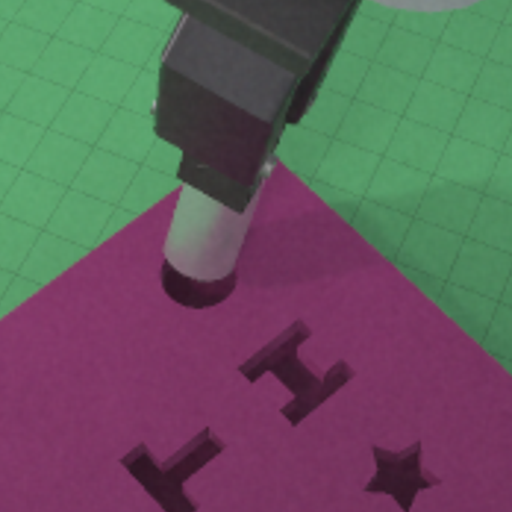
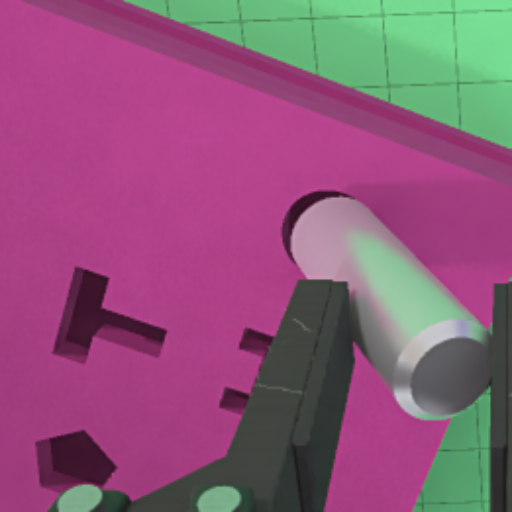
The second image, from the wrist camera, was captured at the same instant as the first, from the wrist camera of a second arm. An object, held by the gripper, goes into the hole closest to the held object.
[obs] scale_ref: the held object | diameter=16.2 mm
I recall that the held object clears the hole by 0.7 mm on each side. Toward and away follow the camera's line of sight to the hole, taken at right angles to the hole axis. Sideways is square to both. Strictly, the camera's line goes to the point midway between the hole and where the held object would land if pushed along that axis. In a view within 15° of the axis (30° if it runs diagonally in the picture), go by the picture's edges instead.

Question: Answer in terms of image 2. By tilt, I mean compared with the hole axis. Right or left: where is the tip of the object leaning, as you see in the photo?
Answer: left
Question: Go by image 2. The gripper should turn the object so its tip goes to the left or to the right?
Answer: So the tip goes to the right.
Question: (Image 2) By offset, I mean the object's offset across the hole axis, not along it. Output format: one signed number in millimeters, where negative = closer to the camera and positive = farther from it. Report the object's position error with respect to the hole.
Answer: -1.4
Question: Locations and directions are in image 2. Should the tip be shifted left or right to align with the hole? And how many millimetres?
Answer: left, 0.4 mm
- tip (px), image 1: (196, 262)
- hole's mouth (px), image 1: (199, 274)
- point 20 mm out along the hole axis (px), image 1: (195, 228)
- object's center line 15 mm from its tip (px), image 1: (214, 210)
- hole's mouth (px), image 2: (329, 235)
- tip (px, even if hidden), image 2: (331, 235)
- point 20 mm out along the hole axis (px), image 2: (309, 272)
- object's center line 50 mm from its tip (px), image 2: (441, 364)
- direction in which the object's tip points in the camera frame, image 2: [-0.45, -0.39, 0.80]
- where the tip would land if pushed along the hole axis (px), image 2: (334, 230)
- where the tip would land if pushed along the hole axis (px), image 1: (197, 268)
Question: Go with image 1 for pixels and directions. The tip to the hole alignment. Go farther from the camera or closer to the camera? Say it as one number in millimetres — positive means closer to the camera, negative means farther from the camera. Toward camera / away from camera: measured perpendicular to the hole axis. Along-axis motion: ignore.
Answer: 1.4
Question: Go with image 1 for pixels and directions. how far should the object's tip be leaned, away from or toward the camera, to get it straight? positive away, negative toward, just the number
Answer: +20°
